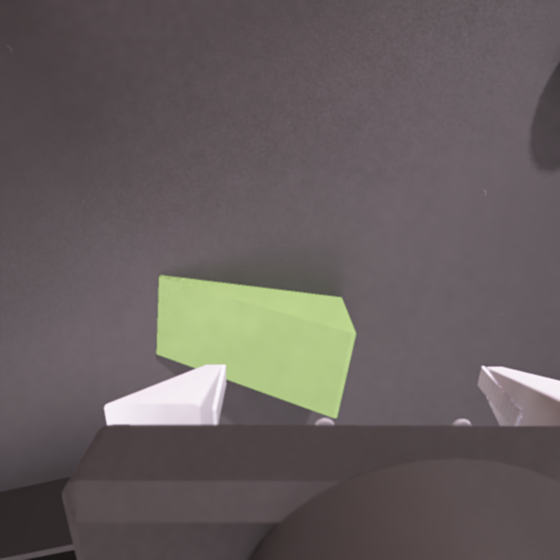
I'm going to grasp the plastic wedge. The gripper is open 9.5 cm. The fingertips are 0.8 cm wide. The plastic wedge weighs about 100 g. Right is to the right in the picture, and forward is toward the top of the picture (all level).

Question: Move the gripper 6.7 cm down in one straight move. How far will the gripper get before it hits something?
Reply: About 5.8 cm
